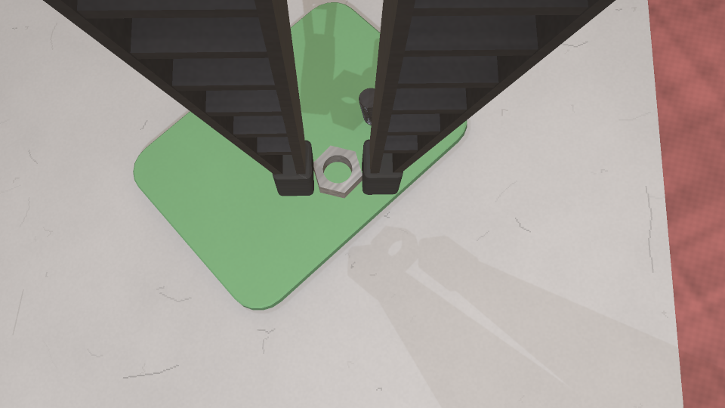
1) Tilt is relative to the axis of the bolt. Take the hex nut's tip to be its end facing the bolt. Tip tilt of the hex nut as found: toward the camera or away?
As found, the tip is tilted 11° away from the camera.
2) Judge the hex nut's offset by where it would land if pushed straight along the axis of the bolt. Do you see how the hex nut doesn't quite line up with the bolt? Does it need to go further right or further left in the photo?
It needs to go further right.
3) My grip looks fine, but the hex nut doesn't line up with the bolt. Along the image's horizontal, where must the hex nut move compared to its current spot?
To the right of it.
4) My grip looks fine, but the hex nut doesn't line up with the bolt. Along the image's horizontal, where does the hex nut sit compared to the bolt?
To the left of it.
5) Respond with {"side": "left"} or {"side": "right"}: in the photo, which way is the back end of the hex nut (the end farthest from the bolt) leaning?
{"side": "right"}
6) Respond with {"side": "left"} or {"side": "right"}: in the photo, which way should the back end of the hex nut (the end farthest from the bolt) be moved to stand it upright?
{"side": "left"}
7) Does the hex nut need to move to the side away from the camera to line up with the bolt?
Yes
